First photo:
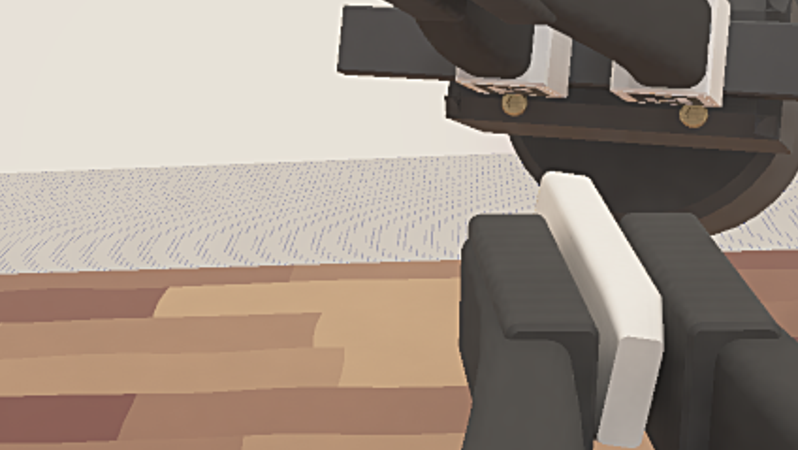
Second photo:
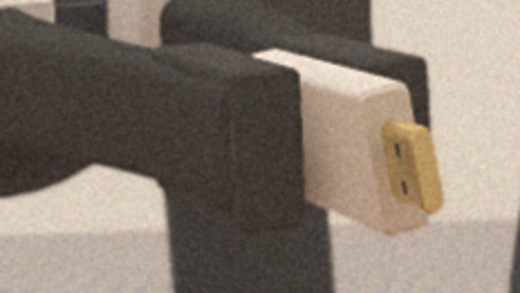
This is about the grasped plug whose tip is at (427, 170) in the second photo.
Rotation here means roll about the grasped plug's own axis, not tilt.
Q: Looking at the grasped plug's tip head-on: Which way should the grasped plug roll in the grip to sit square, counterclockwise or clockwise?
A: Clockwise
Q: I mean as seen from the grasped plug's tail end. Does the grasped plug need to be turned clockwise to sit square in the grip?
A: No
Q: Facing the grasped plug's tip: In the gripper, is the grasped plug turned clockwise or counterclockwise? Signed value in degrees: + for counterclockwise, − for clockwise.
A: 9.0
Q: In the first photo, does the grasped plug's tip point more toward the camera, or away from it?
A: Away
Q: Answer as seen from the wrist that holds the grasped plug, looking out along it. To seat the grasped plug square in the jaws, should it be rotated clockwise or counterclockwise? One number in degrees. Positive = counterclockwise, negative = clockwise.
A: 9.0
